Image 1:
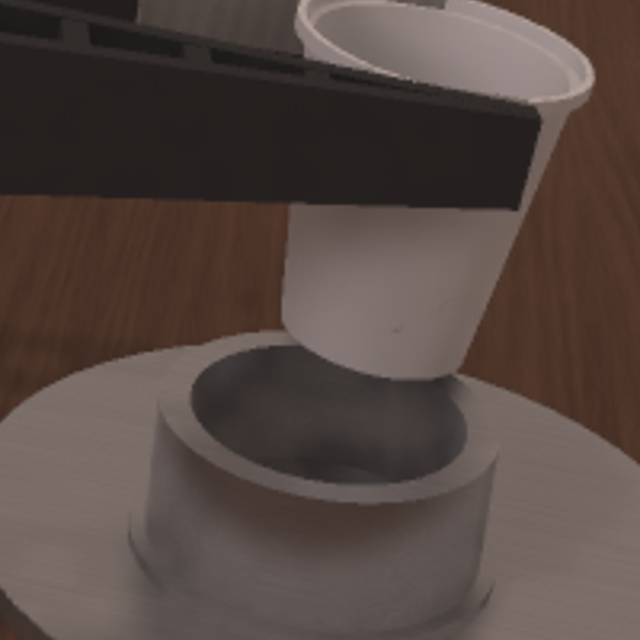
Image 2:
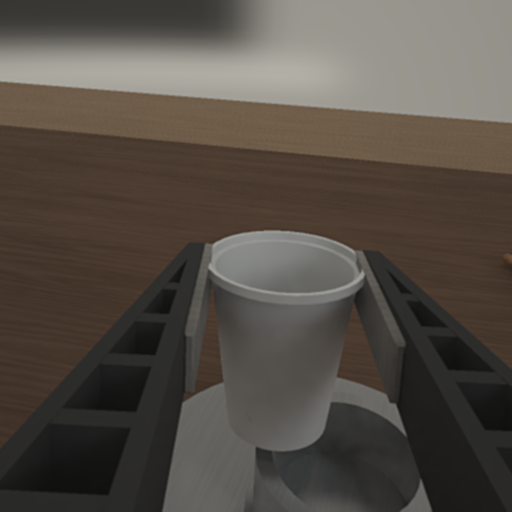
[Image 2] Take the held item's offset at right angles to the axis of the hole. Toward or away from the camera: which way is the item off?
Away from the camera

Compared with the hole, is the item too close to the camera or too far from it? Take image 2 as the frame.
Too far

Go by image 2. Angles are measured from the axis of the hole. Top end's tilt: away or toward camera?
away

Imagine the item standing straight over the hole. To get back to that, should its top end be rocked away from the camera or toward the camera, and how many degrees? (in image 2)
Toward the camera, 6 degrees.

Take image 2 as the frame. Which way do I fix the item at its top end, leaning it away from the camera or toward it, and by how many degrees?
Toward the camera, 6°

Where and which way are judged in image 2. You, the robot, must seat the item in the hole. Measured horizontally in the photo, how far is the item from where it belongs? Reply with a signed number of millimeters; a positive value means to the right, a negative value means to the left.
-17.1 mm
